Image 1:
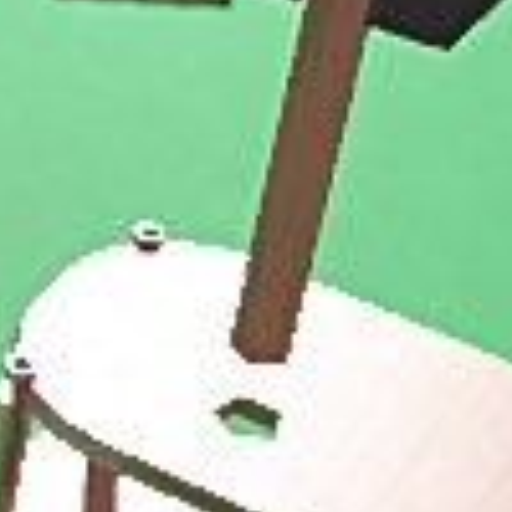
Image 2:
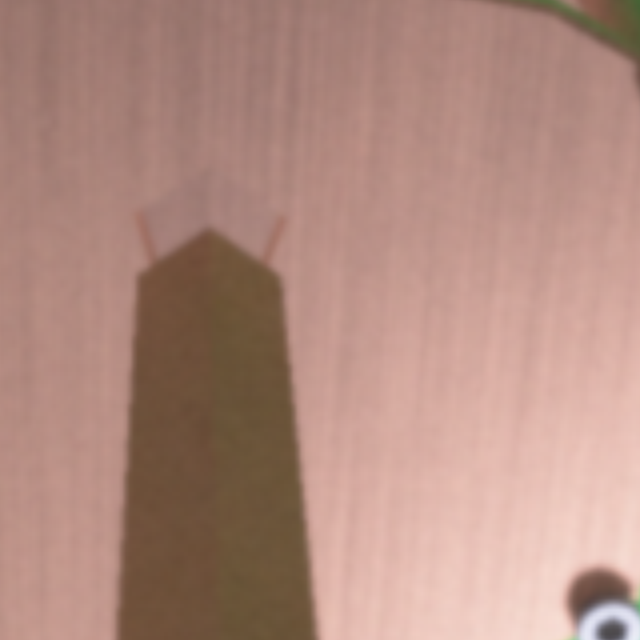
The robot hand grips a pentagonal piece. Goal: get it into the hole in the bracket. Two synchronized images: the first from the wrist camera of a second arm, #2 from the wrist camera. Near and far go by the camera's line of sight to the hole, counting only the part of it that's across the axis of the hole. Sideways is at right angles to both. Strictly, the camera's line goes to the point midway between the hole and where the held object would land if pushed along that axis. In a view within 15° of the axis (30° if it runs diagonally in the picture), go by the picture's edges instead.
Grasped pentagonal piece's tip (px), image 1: (261, 350)
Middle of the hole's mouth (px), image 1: (248, 418)
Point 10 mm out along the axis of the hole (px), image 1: (267, 351)
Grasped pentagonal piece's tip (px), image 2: (209, 295)
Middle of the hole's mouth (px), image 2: (209, 240)
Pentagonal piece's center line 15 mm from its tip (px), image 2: (212, 438)
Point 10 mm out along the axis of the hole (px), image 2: (205, 316)
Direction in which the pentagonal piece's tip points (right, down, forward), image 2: [-0.04, -0.47, 0.88]
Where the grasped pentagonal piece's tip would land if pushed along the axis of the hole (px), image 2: (212, 213)
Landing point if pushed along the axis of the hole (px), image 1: (241, 425)
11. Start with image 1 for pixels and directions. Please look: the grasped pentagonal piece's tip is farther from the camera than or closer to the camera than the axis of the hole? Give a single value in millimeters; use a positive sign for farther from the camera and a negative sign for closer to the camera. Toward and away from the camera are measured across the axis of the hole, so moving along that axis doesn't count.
-1.4
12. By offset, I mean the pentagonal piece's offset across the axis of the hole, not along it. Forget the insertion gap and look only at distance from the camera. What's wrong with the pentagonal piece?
Too close to the camera.
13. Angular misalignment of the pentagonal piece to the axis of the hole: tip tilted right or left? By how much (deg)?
1 deg right
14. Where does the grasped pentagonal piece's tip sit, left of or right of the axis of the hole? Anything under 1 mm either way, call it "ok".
ok
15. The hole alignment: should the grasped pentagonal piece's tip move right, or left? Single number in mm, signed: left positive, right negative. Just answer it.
-0.6
